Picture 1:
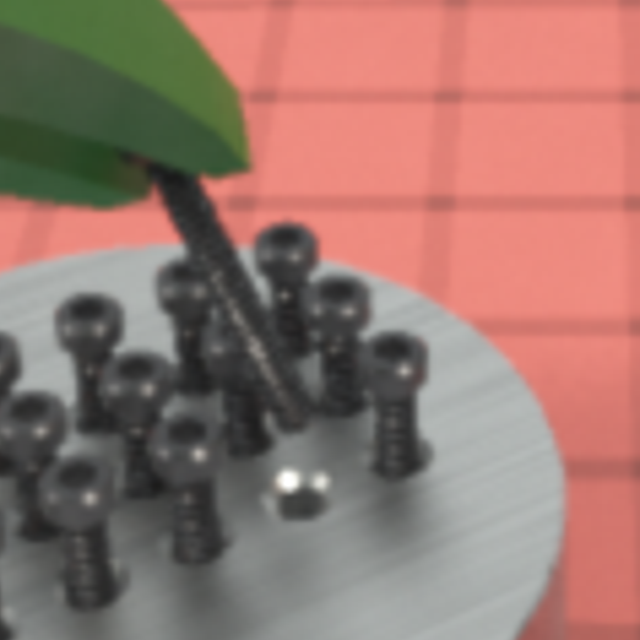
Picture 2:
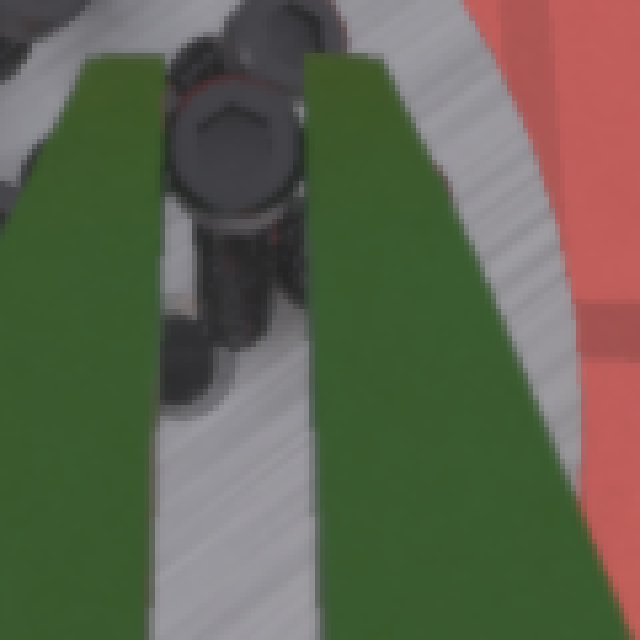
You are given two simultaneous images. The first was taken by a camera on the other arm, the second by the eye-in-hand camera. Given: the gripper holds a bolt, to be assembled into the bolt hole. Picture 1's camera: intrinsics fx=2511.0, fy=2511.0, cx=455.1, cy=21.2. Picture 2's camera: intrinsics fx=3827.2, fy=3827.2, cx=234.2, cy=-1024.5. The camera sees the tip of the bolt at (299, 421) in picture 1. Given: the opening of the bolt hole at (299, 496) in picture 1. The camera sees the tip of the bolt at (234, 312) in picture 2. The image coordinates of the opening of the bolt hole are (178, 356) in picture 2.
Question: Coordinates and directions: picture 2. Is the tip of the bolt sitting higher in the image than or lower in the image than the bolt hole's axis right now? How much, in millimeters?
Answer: Higher, 0.6 mm

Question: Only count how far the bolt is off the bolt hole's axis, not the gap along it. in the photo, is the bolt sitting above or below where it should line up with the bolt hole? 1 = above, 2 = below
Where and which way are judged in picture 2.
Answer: 1

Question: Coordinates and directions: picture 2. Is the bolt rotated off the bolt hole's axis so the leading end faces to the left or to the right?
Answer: Right

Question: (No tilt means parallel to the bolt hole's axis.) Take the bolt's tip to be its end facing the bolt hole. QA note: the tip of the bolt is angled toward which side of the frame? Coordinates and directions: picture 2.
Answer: Right
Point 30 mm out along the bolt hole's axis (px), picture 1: (277, 211)
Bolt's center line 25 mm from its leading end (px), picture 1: (180, 189)
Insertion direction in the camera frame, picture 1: [0.03, 0.86, 0.51]
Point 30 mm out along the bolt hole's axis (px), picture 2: (387, 224)
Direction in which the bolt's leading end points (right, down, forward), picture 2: [0.00, 0.52, 0.85]
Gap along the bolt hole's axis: 7.9 mm
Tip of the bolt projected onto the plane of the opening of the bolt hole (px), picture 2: (184, 344)
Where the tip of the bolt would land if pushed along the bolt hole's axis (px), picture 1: (304, 492)

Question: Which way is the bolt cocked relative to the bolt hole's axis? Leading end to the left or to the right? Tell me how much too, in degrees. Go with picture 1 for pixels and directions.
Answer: Right, 19°

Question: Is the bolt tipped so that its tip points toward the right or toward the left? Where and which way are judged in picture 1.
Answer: Its tip points toward the right.
